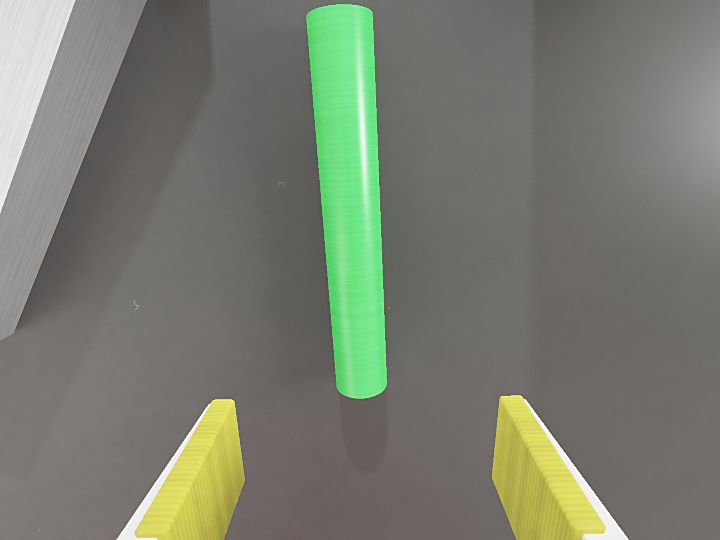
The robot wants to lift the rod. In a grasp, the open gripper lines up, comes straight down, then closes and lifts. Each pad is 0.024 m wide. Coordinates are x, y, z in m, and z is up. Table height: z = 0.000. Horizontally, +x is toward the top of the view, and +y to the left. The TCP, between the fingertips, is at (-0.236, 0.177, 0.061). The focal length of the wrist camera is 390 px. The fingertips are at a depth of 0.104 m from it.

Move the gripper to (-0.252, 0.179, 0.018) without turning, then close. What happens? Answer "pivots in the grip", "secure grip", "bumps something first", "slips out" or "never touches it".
slips out

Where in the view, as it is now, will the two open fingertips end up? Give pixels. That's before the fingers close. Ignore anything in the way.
(273, 395) and (450, 393)

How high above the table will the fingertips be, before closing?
0.018 m

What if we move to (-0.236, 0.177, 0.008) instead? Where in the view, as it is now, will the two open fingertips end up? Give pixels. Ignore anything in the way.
(280, 346) and (451, 343)

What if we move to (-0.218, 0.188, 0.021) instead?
(240, 317) and (433, 314)

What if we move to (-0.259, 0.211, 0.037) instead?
(168, 446) and (366, 444)

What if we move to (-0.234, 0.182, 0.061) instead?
(222, 433) and (478, 430)

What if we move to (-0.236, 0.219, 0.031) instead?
(145, 378) and (344, 375)

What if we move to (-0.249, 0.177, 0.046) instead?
(258, 440) and (475, 438)

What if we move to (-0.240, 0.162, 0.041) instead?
(307, 406) and (522, 404)
